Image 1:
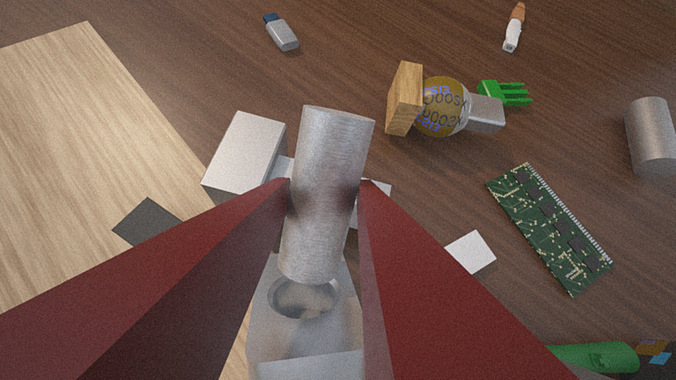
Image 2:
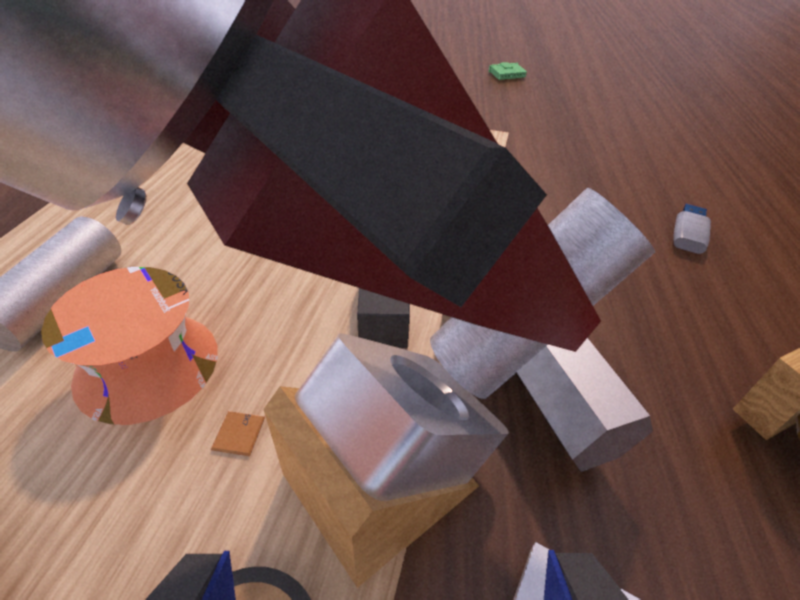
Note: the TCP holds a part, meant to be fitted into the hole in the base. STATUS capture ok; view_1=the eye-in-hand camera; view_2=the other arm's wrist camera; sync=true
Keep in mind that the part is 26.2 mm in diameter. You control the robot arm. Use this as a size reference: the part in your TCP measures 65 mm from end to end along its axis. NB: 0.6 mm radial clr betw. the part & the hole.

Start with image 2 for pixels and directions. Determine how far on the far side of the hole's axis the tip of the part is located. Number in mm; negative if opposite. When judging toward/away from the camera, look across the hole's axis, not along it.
2.9
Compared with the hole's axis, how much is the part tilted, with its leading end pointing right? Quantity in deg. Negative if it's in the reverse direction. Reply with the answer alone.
-9
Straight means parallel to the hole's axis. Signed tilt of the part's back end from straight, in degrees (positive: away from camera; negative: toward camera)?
-6°
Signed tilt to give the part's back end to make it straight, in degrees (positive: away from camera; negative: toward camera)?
+6°
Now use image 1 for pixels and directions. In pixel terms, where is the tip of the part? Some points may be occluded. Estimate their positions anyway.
[308, 264]
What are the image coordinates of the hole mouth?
[304, 291]
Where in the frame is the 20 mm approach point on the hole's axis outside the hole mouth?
[303, 250]
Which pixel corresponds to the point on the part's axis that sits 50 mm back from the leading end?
[331, 152]
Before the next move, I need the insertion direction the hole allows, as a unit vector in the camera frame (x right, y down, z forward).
[-0.02, 0.95, 0.32]
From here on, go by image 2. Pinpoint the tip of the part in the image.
[459, 365]
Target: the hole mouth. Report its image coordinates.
[429, 386]
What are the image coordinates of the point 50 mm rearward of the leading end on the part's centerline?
[580, 256]
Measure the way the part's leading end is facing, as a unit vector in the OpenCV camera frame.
[-0.68, 0.68, 0.28]
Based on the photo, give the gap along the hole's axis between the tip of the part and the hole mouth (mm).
10.6 mm
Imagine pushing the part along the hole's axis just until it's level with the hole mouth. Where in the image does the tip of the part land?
[439, 391]
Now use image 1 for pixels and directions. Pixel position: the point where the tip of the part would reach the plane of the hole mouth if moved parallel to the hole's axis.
[308, 285]
